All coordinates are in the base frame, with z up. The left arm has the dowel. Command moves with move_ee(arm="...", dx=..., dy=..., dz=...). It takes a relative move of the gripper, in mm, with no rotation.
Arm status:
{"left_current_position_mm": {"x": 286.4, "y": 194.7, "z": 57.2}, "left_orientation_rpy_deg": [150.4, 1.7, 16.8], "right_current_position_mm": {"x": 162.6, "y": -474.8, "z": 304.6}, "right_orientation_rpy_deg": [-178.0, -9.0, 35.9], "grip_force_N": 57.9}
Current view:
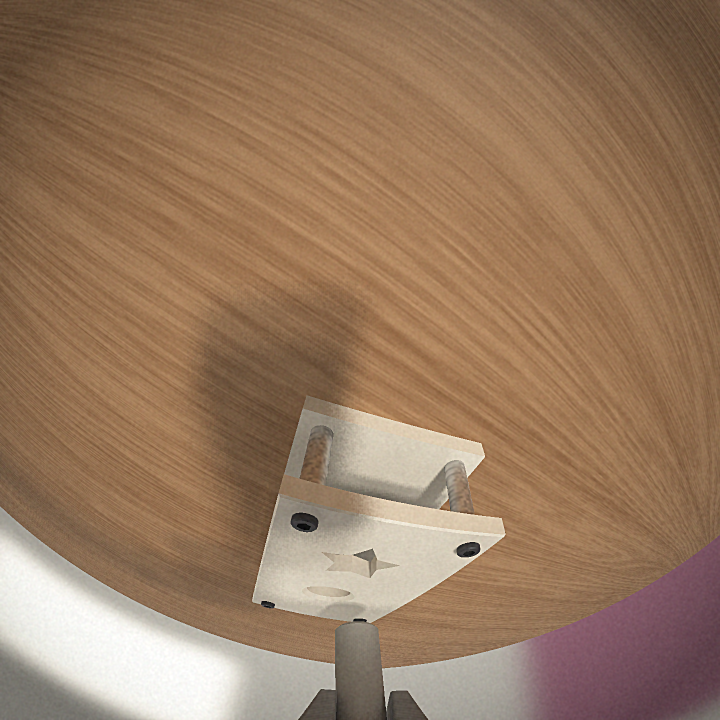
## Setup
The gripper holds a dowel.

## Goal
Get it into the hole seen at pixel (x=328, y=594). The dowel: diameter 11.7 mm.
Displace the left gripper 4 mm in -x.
move_ee(arm="left", dx=-4.0, dy=0.0, dz=0.0)
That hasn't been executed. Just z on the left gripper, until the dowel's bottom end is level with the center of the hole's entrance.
move_ee(arm="left", dx=0.0, dy=0.0, dz=-8.6)
